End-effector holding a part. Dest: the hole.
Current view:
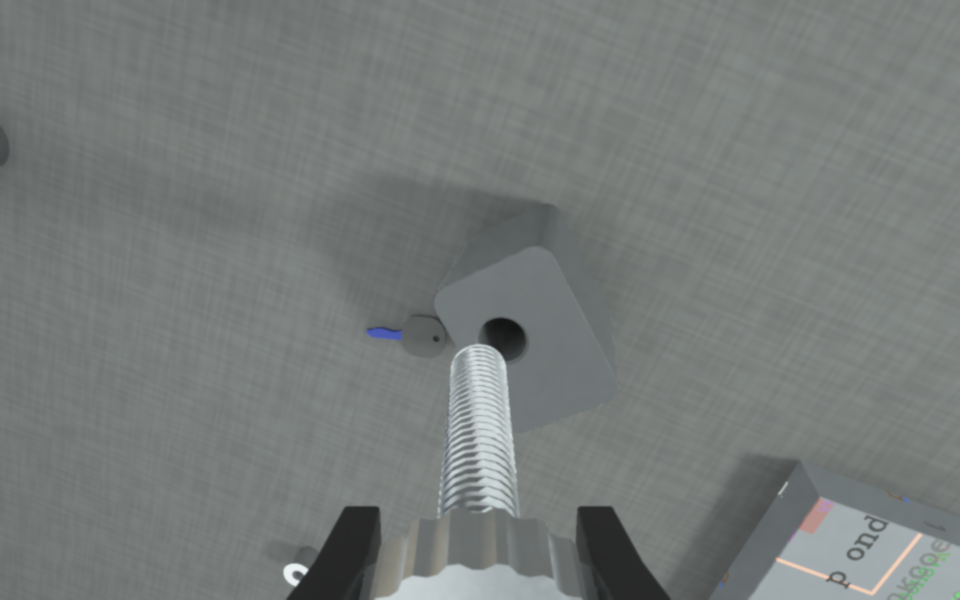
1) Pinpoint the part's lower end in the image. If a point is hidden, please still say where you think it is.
(478, 367)
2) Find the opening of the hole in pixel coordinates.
(501, 341)
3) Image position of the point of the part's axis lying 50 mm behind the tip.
(478, 450)
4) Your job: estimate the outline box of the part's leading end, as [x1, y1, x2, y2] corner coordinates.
[453, 344, 503, 389]
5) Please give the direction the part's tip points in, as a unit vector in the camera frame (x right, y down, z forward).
[0.00, -0.37, 0.93]
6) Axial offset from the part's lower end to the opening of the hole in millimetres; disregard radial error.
43 mm
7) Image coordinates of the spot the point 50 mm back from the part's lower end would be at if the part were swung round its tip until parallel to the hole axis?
(450, 450)
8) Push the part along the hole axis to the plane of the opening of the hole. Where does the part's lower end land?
(494, 320)
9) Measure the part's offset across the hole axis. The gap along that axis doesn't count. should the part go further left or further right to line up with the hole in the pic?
further right
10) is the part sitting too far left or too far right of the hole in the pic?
too far left
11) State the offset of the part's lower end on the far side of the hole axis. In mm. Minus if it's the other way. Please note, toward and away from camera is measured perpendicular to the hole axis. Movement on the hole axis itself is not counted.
-9
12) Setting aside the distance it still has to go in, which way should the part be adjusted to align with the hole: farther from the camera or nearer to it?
Farther
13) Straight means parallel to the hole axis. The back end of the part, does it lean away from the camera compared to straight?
No
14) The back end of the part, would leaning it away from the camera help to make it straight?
Yes
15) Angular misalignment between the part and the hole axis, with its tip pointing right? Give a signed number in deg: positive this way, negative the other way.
-9
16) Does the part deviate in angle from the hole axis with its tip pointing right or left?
Left
